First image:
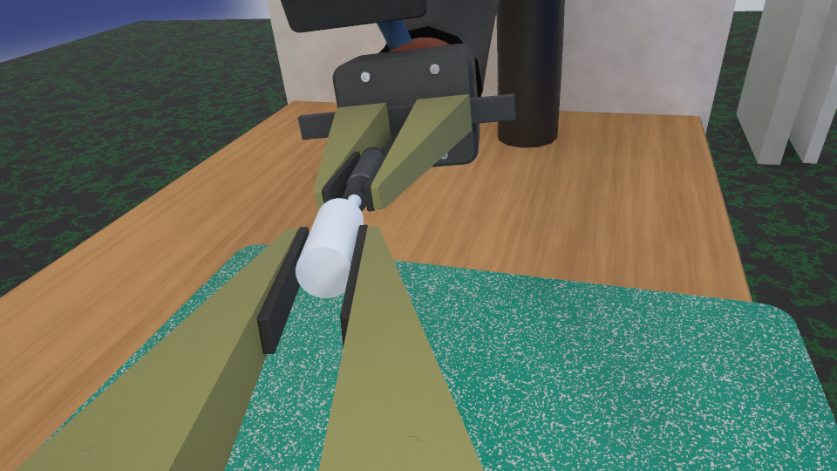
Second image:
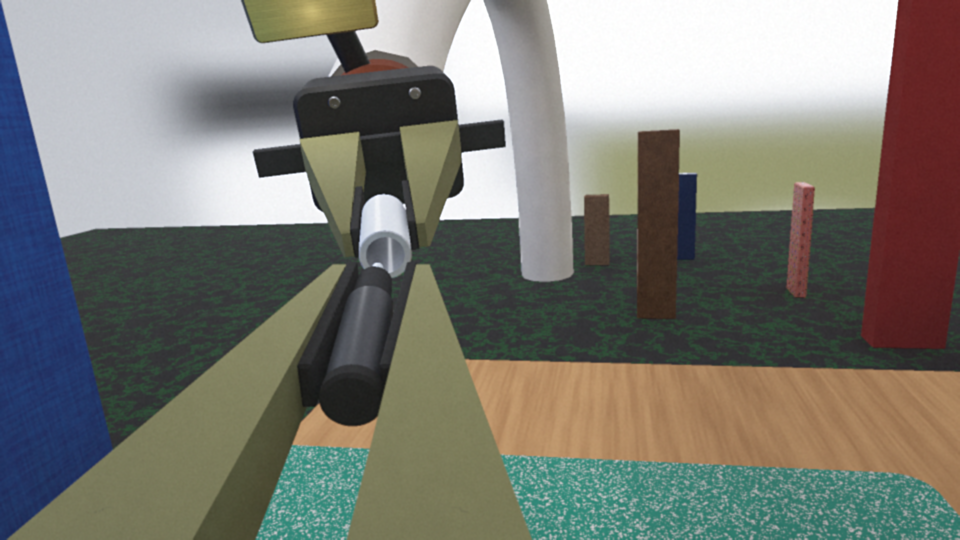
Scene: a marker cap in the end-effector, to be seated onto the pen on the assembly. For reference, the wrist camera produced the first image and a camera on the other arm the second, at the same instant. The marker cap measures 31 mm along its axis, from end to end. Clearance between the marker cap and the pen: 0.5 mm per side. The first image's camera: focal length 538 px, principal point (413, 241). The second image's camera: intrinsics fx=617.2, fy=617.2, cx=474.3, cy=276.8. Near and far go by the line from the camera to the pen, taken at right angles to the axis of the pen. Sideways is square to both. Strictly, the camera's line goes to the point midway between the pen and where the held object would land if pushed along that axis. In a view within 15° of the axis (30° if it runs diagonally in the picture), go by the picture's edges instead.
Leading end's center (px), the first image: (340, 219)
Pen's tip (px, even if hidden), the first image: (349, 210)
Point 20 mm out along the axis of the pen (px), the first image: (336, 239)
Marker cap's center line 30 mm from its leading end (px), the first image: (325, 270)
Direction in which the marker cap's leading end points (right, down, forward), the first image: [-0.01, -0.41, 0.91]
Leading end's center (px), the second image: (385, 255)
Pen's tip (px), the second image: (377, 267)
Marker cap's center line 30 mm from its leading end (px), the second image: (384, 217)
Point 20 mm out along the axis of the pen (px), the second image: (383, 238)
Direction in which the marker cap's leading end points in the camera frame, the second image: [0.14, 0.39, -0.91]
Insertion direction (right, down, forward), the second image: [0.07, 0.40, -0.91]
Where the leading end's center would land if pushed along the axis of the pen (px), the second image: (383, 266)
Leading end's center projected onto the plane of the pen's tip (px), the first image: (345, 210)

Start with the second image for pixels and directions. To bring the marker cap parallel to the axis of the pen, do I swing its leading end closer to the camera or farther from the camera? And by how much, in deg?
Farther, 1°

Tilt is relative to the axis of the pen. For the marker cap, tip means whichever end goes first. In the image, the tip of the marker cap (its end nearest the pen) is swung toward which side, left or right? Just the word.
right

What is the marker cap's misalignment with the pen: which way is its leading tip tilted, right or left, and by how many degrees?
Right, 4 degrees

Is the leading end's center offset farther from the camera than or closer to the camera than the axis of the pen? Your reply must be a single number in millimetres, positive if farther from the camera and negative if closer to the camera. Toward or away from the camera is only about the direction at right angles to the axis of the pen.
-0.5

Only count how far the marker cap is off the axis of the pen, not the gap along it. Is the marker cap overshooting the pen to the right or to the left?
right
